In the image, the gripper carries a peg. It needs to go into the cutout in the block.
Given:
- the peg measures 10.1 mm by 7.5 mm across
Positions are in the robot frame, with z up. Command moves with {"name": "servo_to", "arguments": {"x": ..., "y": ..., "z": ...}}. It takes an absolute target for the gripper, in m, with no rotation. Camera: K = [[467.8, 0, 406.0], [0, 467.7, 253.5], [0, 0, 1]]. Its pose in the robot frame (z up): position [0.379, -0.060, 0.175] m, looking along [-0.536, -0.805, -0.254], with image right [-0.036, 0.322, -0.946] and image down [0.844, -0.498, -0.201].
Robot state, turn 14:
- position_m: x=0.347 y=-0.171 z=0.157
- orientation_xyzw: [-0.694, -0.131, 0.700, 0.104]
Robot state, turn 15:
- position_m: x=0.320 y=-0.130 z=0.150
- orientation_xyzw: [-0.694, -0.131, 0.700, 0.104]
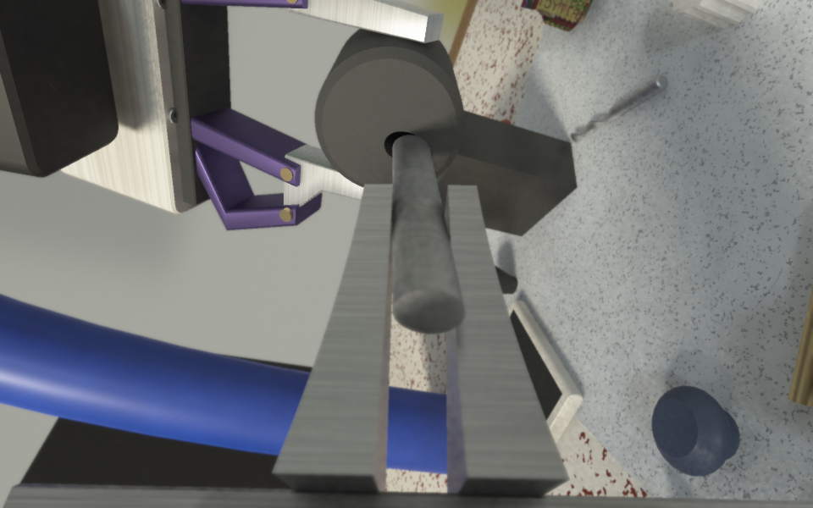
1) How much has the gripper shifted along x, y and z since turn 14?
x=-0.027 y=0.041 z=-0.007
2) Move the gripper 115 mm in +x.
{"name": "servo_to", "arguments": {"x": 0.435, "y": -0.130, "z": 0.150}}
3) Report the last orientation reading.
[-0.694, -0.131, 0.700, 0.104]
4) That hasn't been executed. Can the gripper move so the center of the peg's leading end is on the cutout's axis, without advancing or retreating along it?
{"name": "servo_to", "arguments": {"x": 0.320, "y": -0.131, "z": 0.152}}
